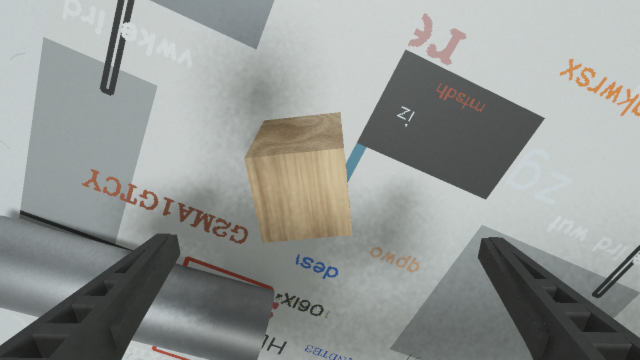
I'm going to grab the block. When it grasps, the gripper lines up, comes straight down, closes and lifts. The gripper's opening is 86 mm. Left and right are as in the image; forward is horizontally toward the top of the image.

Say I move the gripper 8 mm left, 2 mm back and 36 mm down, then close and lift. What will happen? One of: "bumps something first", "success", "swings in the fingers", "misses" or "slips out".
success

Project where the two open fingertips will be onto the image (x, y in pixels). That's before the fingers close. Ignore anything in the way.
(191, 191) and (422, 193)

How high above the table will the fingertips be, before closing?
43 mm

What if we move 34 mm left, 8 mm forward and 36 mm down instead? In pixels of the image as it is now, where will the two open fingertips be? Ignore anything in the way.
(118, 166) and (354, 168)

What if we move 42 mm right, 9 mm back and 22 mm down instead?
(325, 230) and (575, 233)
